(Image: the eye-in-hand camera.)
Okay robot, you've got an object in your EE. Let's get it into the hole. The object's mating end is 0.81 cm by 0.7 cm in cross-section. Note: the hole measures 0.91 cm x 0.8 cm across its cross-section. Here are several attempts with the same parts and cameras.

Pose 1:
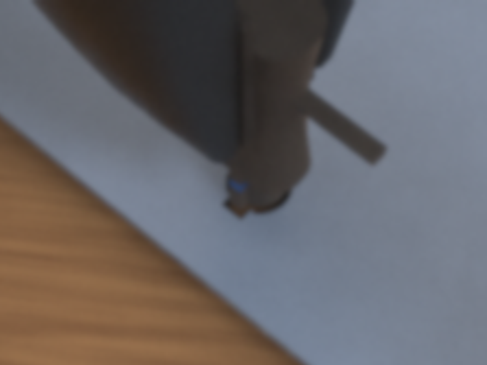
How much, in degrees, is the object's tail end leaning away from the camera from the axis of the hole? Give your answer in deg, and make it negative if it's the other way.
0

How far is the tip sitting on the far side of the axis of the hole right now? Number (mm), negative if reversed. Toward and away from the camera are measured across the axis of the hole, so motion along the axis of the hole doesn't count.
0.0

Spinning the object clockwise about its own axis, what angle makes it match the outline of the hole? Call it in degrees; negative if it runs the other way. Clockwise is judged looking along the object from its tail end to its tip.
0
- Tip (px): (259, 182)
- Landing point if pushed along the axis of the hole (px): (259, 183)

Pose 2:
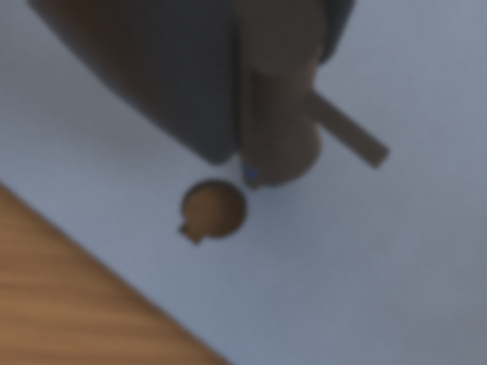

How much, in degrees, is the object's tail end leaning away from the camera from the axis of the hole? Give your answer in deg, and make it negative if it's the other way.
-7

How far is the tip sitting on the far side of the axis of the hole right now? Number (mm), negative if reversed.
6.3

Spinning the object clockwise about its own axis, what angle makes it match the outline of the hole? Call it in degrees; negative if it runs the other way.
-2
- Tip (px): (272, 162)
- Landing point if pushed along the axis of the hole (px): (272, 166)

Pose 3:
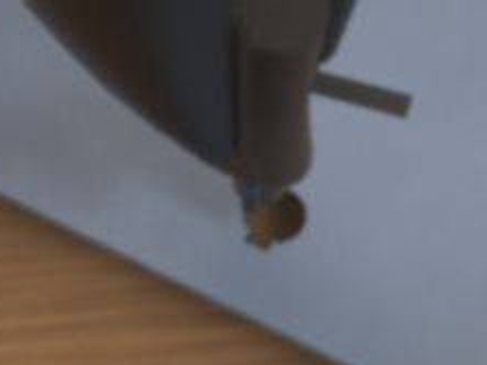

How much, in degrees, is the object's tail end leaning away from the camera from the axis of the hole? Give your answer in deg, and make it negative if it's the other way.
-2

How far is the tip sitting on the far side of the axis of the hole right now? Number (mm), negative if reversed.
1.1

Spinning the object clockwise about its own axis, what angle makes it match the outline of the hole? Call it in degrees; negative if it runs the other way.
11
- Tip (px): (259, 182)
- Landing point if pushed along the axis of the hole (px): (258, 206)

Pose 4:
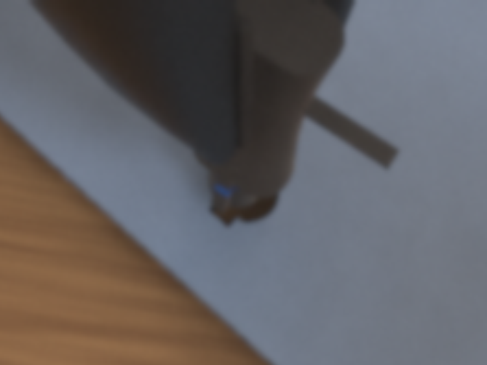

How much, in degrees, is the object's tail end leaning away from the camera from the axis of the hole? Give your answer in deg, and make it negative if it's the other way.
5

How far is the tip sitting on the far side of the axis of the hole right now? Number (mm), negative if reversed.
0.2

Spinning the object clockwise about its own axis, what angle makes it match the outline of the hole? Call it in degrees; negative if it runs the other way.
11
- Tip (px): (234, 183)
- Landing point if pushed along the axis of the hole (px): (234, 185)

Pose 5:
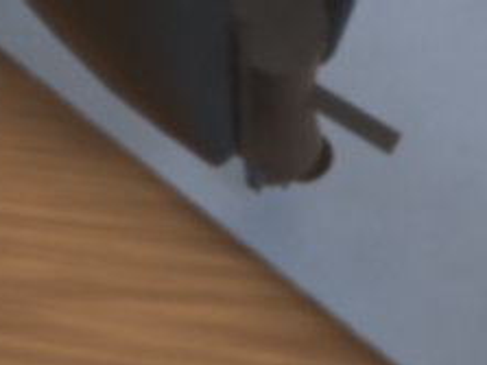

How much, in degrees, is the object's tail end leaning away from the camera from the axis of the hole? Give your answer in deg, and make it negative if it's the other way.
-8

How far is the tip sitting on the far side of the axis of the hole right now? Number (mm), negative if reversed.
-4.4

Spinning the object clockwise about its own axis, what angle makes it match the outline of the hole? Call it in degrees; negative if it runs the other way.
8
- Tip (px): (272, 161)
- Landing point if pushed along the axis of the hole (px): (271, 182)

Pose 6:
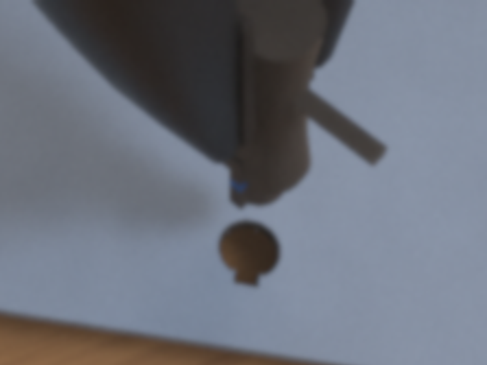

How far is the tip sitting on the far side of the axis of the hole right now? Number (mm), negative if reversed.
4.0

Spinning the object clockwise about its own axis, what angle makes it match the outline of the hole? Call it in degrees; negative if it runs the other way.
-36
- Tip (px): (259, 182)
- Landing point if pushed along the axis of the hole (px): (248, 220)

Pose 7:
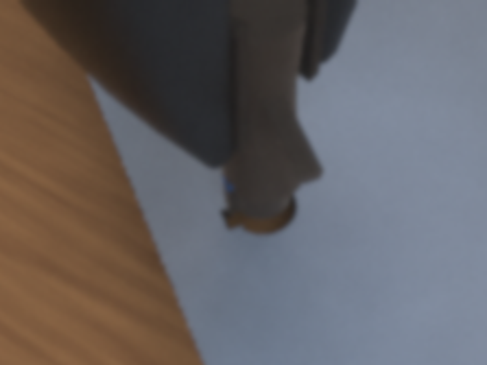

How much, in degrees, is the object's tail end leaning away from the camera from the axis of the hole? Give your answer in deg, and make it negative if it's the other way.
0

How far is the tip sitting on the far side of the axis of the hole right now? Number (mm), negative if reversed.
0.0

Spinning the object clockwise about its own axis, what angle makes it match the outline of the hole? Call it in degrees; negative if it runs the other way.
0
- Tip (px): (262, 197)
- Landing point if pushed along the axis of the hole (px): (262, 207)

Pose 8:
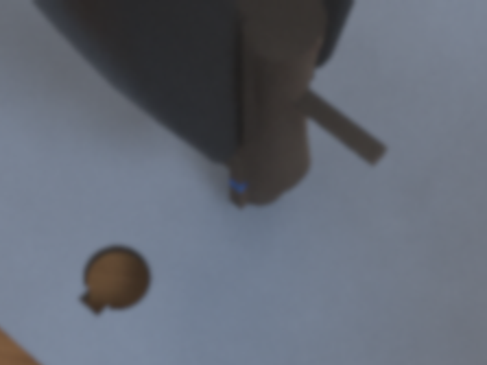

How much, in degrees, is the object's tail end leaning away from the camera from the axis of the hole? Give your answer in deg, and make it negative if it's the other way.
6

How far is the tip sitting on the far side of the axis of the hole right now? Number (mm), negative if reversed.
10.9

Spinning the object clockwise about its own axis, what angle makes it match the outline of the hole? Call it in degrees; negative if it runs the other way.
0
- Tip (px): (259, 182)
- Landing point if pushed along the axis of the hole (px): (258, 188)
